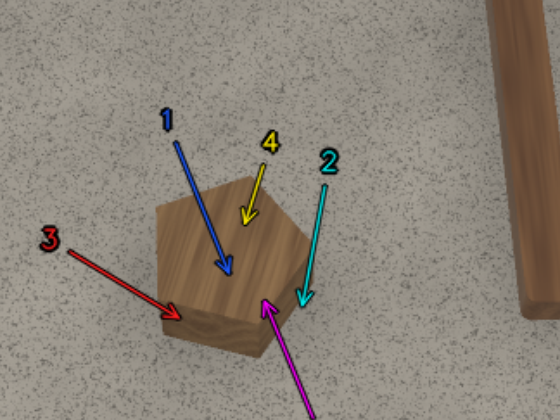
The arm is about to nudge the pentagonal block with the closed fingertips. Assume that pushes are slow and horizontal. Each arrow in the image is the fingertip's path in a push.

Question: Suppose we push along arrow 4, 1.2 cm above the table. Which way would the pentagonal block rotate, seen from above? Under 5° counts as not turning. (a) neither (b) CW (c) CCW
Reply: a
